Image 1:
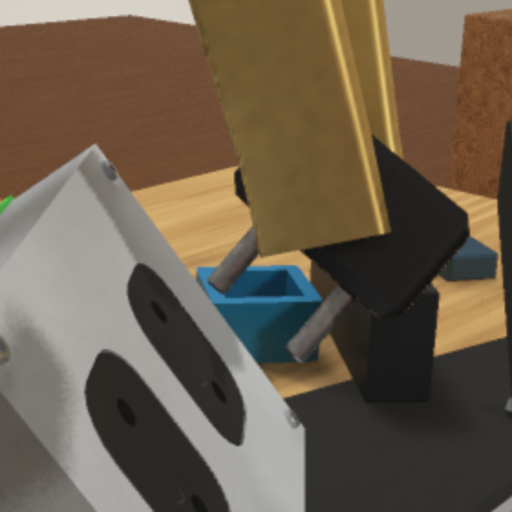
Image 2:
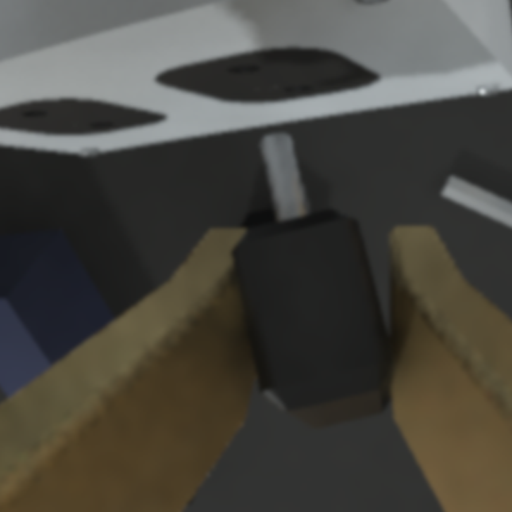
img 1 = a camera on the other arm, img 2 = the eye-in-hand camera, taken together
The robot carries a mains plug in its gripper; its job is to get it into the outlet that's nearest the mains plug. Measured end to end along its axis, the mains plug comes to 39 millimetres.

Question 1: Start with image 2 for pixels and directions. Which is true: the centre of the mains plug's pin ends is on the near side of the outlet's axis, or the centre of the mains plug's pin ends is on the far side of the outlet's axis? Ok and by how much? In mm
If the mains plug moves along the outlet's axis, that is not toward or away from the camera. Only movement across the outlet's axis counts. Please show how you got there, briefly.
Image 2: tip at [283, 164], outlet at [273, 79]
Image 1: tip at [253, 322], outlet at [189, 352]
Let g be the gap along the axis, d the offset away from image 2's camera, and s the offset to the right in image 2
s ≈ 0.6 mm
In image 2 it looks 13.2 mm out along the axis: 0.98 g + 0.22 d = 13.2
In image 1 it looks 1.5 mm across the axis (down is positive): 0.99 d + 0.16 s = 1.5
Solving: g = 13.2 mm, d = 1.4 mm
So: 1.4 mm to the far side

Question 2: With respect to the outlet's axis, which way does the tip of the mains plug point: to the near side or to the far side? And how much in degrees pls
19 deg to the far side

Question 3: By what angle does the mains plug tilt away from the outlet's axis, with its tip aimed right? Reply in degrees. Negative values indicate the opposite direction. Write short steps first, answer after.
Tip at [283, 164]
30 mm back along its center line: [327, 350]
If it were straight, that would be at [299, 355]
The difference has a component of 26.7 px right
At about 6.71 px/mm, that's 26.7 / 6.71 = 4.0 mm
Its tail end leans asin(4.0 / 30) = 8° that way, so its tip points left
So: -8

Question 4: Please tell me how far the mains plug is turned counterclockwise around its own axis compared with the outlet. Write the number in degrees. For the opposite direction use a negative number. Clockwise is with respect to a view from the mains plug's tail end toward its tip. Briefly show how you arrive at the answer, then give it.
Across its tip, its midline runs from [270, 167] to [296, 160]
Matched to the outlet, that would run from [272, 168] to [295, 159]
So it's rolled about 21° clockwise
So: -21
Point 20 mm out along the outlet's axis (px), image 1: [279, 295]
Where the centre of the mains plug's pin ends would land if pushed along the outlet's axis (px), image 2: [277, 81]
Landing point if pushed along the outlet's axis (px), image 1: [194, 359]
